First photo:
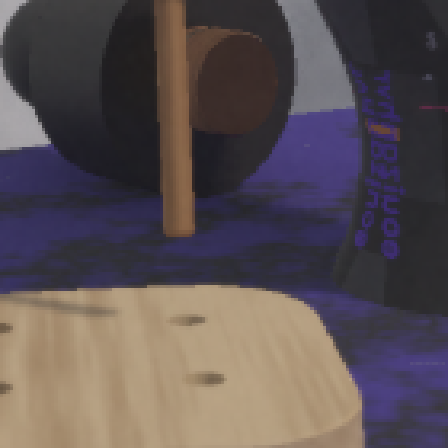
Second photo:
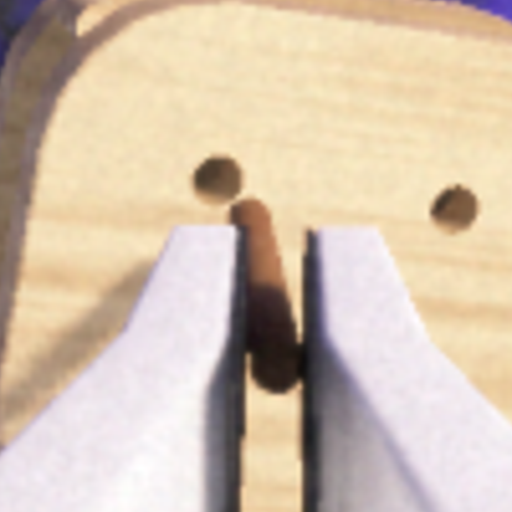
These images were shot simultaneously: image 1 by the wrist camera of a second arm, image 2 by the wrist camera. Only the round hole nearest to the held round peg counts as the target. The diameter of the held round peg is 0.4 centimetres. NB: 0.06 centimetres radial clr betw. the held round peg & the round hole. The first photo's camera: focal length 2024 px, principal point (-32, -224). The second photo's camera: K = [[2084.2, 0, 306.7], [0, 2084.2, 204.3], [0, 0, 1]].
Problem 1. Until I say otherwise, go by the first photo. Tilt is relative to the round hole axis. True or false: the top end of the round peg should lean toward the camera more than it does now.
True

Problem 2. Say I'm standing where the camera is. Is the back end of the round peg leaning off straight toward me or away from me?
Away

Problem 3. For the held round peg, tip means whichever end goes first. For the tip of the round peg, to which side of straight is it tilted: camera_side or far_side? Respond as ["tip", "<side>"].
["tip", "camera_side"]
